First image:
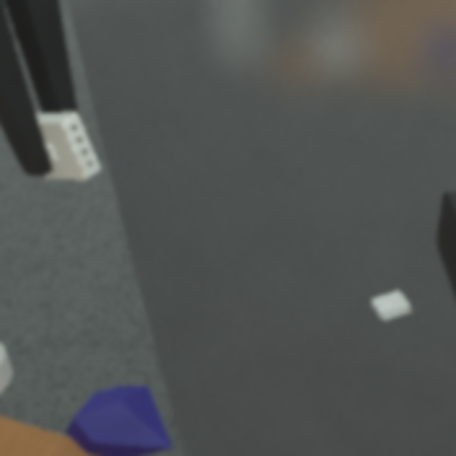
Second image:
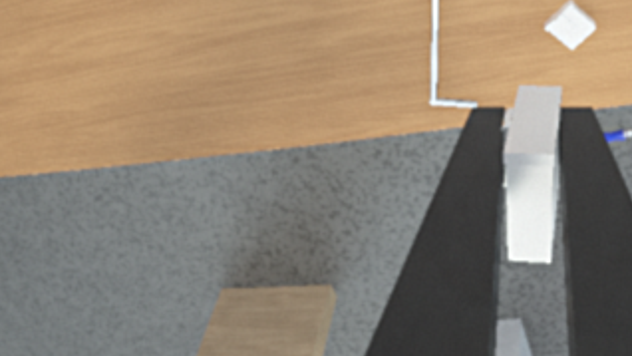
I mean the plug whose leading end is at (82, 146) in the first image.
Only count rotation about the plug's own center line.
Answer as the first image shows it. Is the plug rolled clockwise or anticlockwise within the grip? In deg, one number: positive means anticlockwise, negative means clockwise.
5
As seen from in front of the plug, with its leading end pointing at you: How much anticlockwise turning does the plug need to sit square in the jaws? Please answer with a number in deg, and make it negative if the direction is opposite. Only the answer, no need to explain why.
-5
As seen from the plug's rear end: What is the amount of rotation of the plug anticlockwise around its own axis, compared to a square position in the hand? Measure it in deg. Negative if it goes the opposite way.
-5
